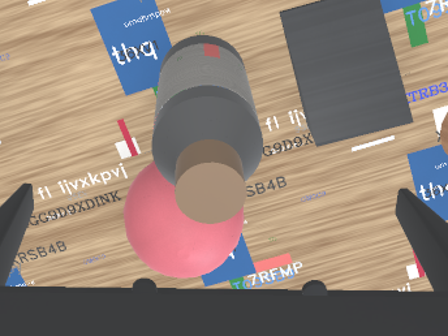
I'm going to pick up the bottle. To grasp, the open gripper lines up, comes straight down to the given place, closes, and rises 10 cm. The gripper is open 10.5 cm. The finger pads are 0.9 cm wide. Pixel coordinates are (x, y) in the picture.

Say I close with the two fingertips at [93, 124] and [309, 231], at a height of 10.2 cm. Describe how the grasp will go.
It's held firmly, and lifts cleanly.
